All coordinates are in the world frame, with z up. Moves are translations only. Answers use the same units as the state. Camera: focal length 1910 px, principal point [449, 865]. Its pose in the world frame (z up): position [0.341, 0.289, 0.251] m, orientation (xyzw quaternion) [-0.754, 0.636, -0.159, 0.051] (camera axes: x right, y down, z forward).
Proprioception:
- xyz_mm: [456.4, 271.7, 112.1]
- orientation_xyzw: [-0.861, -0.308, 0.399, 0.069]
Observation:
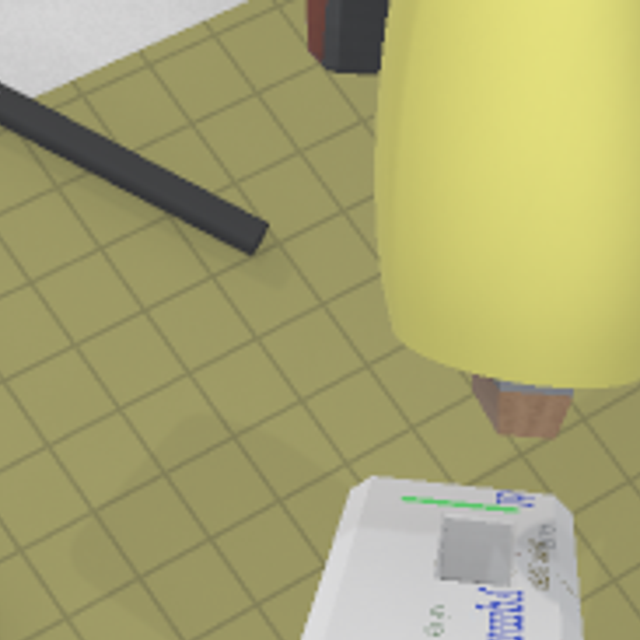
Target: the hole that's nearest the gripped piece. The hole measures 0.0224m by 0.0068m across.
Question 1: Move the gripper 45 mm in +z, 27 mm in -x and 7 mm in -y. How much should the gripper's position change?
[-27.0, -7.0, 45.0]

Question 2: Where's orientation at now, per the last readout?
[-0.861, -0.308, 0.399, 0.069]
